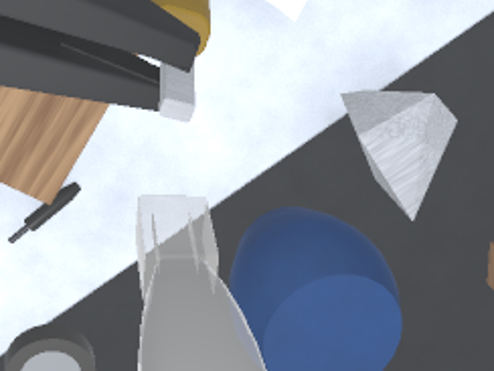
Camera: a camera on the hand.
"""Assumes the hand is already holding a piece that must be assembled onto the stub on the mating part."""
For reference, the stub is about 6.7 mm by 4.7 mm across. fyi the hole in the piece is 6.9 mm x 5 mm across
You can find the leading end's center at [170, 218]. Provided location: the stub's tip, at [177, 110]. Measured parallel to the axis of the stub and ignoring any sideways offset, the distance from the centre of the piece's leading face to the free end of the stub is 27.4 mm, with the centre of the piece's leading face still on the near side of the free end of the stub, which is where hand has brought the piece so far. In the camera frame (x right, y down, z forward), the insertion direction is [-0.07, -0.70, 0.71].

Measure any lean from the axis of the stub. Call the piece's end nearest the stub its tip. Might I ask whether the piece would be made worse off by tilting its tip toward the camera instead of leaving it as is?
No

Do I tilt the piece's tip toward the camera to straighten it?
Yes.
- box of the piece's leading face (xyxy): [134, 194, 206, 240]

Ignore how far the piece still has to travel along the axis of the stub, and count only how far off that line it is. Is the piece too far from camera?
Yes
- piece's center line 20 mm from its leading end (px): [182, 289]
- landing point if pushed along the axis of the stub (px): [171, 129]
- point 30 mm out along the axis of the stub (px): [176, 208]

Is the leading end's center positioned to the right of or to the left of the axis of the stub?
left

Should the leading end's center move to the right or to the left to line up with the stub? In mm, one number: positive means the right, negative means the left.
+1.1

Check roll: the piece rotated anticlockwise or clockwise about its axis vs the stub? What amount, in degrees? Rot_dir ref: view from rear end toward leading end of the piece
12 degrees anticlockwise

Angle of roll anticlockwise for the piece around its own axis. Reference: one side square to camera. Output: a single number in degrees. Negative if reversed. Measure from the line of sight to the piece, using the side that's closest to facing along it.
-12

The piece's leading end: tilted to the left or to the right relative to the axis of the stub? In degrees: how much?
6 degrees left

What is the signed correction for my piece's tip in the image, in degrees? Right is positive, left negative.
6°
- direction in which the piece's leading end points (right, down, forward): [-0.18, -0.64, 0.75]
